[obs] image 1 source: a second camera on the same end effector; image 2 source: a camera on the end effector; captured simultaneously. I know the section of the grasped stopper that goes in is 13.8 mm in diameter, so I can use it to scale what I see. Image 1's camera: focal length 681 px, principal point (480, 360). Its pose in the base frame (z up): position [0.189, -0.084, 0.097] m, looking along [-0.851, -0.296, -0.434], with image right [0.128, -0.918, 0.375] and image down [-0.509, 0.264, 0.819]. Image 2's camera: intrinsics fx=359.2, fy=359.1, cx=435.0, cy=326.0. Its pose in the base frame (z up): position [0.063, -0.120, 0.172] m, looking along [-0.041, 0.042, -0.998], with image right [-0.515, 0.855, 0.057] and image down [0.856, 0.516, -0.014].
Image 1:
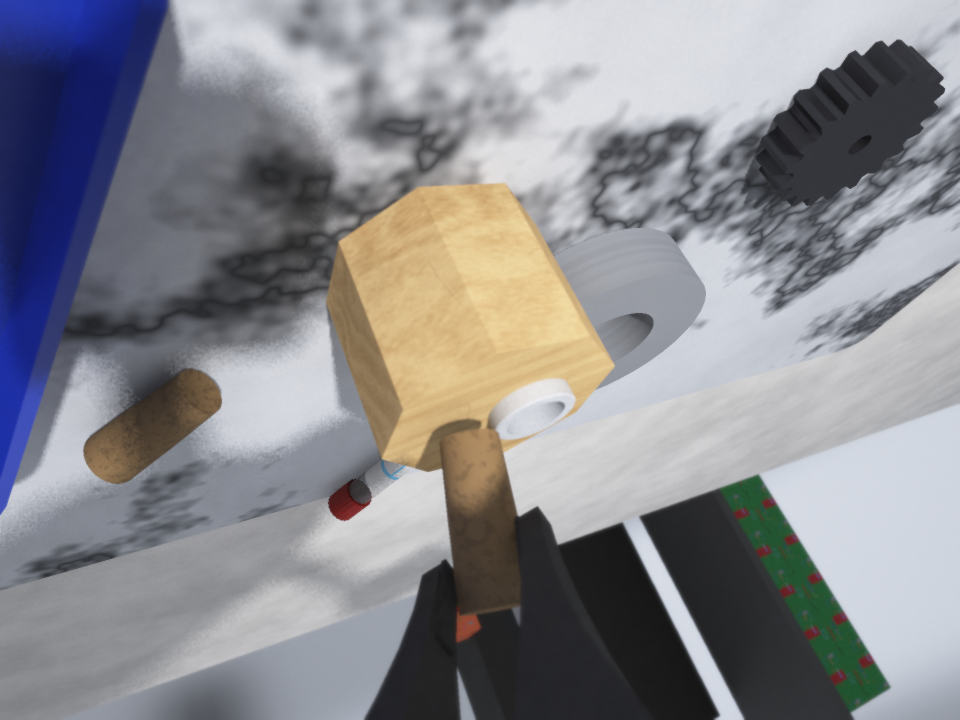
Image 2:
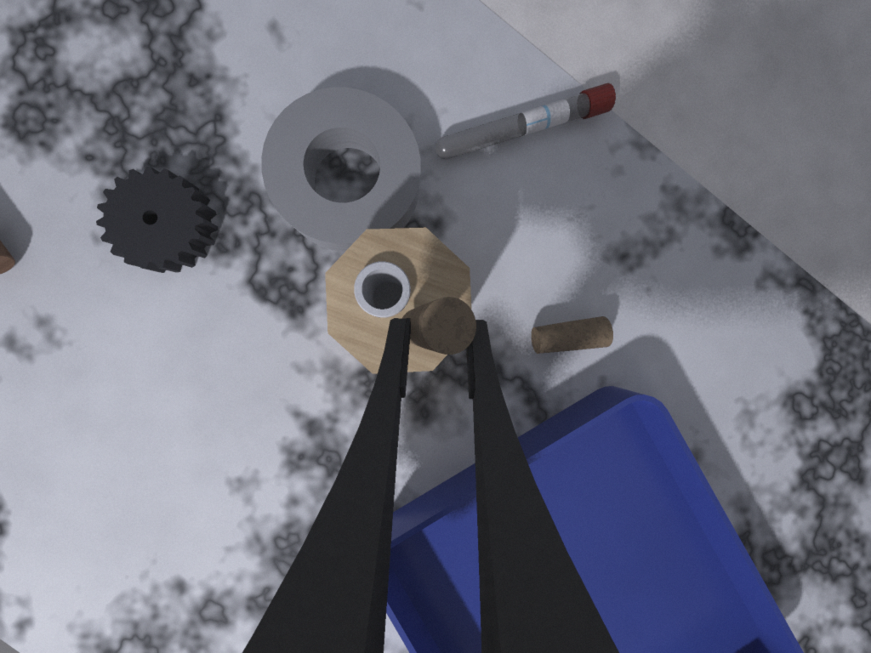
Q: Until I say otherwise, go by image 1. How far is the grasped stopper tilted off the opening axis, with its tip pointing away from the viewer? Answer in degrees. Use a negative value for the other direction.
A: -3
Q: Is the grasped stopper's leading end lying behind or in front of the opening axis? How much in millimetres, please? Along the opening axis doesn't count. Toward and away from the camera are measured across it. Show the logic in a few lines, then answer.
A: Tip at (469, 439), opening at (536, 418)
Gap along the axis ≈ 1.6 mm
Pushed straight in, it lands at (466, 432)
Its miss has a component of 16.1 px toward the viewer
Scale that way ≈ 1.61 px/mm
Offset = 16.1 / 1.61 = 10.0 mm
=> In front, 10.0 mm
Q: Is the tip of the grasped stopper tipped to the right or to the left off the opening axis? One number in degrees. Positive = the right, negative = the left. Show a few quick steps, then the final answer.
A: Tip at (469, 439)
30 mm back along its center line: (494, 590)
If it were straight, that would be at (528, 578)
The difference has a component of 36.2 px to the left
At about 5.33 px/mm, that's 36.2 / 5.33 = 6.8 mm
Its back end leans asin(6.8 / 30) = 13° that way, so its tip points to the right
=> 13
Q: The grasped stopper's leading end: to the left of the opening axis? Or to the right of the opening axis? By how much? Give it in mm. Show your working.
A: Tip at (469, 439), opening at (536, 418)
Gap along the axis ≈ 1.6 mm
Pushed straight in, it lands at (466, 432)
Its miss has a component of 69.2 px to the left
Scale that way ≈ 4.68 px/mm
Offset = 69.2 / 4.68 = 14.8 mm
=> Left, 14.8 mm
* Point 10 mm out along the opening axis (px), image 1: (555, 458)
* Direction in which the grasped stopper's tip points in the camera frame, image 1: [-0.17, -0.91, 0.38]
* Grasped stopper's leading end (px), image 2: (417, 326)
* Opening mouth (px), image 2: (382, 289)
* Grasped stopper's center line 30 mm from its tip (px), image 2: (445, 325)
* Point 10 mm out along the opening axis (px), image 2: (379, 285)
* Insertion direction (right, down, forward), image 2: [-0.06, 0.01, 1.00]
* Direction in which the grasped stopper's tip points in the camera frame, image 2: [-0.29, 0.01, 0.96]
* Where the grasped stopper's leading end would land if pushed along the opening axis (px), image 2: (417, 326)
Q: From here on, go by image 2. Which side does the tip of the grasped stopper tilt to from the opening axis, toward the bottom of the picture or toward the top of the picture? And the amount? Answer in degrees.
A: 0 degrees
